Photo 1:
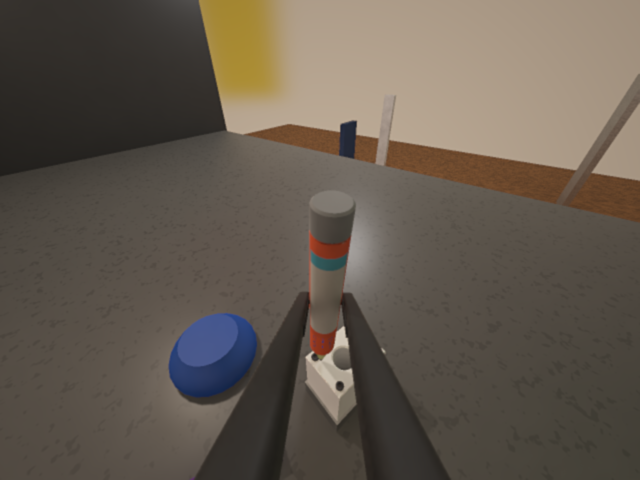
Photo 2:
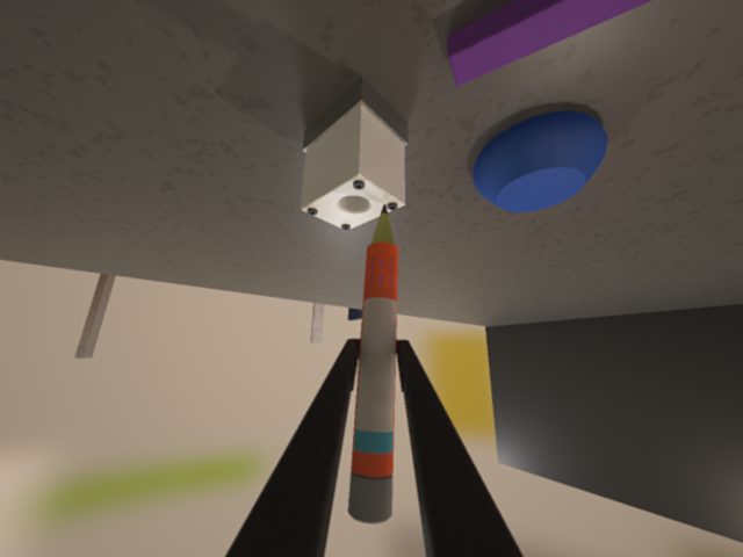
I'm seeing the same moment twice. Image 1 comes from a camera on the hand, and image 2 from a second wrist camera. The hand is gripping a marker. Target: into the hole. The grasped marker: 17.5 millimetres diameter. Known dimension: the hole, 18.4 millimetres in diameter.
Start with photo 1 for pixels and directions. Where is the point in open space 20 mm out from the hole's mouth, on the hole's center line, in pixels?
(345, 344)

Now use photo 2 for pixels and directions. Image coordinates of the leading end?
(384, 205)

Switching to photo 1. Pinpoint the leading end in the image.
(320, 359)

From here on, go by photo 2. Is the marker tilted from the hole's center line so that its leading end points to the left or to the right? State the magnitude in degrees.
Right, 2 degrees

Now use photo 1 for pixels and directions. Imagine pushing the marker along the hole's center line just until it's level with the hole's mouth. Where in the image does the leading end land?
(320, 360)

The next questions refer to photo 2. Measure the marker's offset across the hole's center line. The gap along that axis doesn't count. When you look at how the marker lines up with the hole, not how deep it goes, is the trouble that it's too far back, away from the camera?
No

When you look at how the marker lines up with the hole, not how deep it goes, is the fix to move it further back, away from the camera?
Yes

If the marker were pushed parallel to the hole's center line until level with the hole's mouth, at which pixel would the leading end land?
(384, 202)

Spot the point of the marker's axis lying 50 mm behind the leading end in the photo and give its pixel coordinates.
(380, 284)

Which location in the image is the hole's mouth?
(354, 205)

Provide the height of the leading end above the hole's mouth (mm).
1.8 mm

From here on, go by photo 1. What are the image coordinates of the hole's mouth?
(344, 357)

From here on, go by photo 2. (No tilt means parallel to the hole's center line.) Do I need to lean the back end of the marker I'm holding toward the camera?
No.

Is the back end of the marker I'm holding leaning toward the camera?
Yes.

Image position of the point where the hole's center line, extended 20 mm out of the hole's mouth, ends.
(352, 235)

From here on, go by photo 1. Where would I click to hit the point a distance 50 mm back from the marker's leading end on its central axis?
(323, 328)

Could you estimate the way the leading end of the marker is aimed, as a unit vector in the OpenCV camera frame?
[-0.03, 0.74, 0.67]

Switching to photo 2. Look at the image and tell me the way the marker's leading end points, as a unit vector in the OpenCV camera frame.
[0.06, -0.93, 0.37]

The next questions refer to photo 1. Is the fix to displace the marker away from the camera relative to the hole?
Yes

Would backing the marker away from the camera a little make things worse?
No
